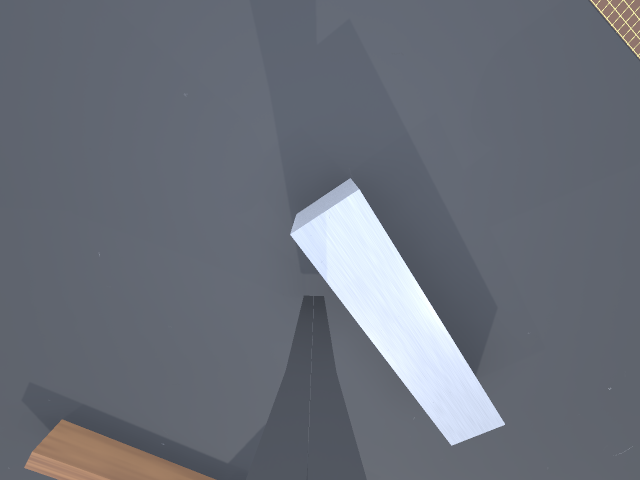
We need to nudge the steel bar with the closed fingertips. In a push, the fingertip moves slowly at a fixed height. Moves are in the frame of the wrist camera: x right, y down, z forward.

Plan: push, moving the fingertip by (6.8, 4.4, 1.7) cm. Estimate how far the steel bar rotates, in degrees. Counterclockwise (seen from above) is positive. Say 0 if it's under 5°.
8

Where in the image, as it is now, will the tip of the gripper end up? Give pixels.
(421, 370)

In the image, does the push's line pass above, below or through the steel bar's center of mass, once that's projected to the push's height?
Below it
